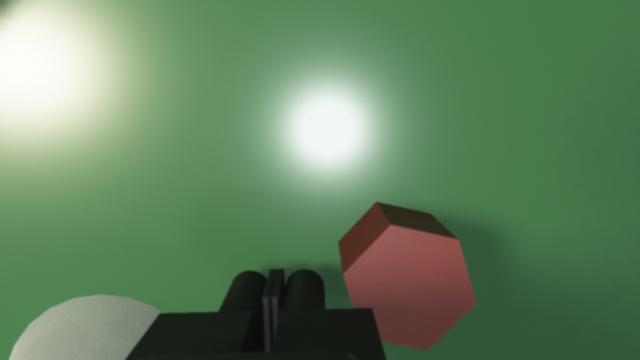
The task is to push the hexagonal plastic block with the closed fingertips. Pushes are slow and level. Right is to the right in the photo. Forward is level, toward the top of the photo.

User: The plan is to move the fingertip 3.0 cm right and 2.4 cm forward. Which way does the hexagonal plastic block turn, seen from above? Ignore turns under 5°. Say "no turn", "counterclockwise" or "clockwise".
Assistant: clockwise

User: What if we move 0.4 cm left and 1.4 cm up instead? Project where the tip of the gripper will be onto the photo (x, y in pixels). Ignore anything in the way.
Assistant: (262, 322)

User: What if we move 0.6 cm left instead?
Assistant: (259, 303)
